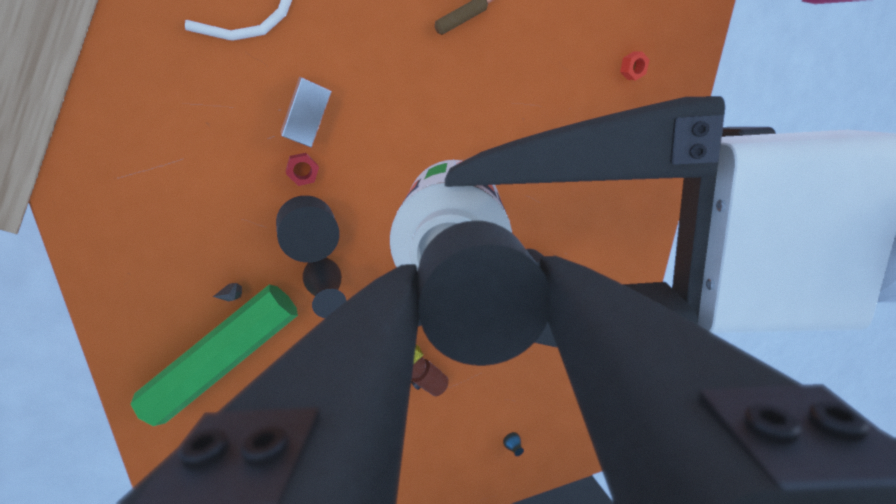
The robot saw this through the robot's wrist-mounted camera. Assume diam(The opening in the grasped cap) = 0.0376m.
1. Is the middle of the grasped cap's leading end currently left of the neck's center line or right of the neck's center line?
Right
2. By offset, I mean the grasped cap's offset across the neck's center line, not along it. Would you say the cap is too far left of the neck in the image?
No
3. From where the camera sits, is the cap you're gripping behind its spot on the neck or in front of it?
In front
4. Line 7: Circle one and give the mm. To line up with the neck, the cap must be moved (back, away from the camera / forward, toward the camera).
Back, away from the camera, 3.8 mm
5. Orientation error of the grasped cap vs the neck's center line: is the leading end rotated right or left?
Left
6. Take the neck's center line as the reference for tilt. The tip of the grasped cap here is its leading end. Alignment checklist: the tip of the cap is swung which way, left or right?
left
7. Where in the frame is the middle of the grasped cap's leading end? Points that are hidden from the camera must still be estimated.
x=473, y=274
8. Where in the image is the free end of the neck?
x=450, y=254
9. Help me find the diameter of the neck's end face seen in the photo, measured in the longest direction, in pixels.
79 px
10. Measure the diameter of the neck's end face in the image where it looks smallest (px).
74 px
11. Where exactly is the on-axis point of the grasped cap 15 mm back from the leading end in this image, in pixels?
x=479, y=291
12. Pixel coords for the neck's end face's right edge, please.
x=489, y=254
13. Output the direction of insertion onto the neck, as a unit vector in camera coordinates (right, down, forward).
[0.03, -0.33, 0.94]
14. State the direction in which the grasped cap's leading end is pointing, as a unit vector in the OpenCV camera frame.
[-0.08, -0.33, 0.94]
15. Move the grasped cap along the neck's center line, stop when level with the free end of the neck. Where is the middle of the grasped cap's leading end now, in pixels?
x=471, y=246
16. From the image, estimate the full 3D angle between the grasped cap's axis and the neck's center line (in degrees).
6°
